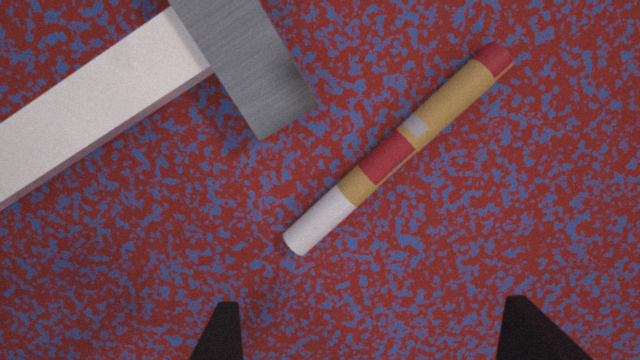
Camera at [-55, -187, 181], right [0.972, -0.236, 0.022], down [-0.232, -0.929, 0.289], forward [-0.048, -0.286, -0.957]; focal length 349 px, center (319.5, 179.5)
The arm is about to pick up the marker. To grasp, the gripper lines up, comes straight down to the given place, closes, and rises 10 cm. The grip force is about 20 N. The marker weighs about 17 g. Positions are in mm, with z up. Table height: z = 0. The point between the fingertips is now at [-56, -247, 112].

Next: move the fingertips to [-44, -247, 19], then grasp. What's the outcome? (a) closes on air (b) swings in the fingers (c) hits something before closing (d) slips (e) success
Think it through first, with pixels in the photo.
Open fingertips: [301, 193] and [426, 191]
Their height above the table: 19 mm
Way in: clear.
Between the pads: nothing. They close 2 mm short of it.
Answer: a

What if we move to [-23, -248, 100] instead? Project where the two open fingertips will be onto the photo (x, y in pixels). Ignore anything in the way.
[369, 277] and [596, 273]

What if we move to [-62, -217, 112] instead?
[169, 229] and [457, 224]
